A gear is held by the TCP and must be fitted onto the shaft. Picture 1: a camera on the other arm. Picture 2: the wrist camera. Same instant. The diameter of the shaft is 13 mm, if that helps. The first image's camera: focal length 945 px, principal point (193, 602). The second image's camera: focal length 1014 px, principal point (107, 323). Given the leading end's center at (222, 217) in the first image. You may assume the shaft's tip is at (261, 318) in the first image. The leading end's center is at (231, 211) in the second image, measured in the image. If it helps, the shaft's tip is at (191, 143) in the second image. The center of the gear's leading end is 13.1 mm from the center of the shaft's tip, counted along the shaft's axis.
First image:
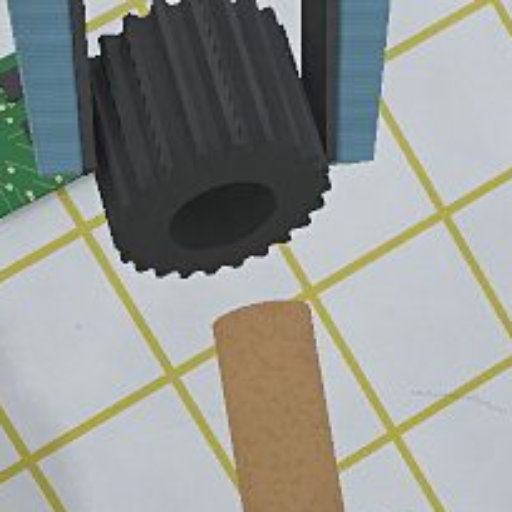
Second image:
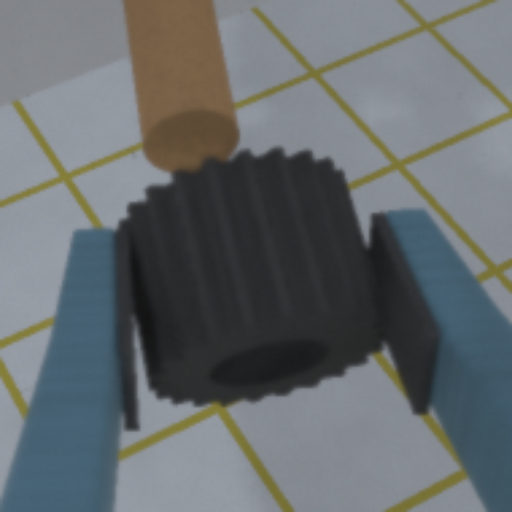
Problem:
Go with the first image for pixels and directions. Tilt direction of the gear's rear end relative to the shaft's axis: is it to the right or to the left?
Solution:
Left

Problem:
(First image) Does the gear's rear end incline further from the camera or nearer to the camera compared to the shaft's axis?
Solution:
Further

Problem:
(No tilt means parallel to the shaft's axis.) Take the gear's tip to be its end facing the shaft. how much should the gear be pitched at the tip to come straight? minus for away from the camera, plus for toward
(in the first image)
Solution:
-7°

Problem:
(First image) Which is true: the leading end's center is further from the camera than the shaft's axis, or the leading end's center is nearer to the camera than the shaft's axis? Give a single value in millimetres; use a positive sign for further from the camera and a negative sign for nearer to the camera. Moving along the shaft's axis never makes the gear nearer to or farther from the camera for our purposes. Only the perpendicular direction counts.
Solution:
-2.4

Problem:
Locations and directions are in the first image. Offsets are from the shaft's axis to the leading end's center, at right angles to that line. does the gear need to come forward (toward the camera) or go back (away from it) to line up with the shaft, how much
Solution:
back, 2.4 mm
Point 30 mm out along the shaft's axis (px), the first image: (223, 94)
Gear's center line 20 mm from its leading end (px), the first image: (182, 82)
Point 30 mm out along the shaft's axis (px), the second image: (224, 337)
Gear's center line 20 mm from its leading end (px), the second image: (268, 359)
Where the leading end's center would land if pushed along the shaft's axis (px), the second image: (216, 132)
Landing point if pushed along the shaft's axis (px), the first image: (239, 316)
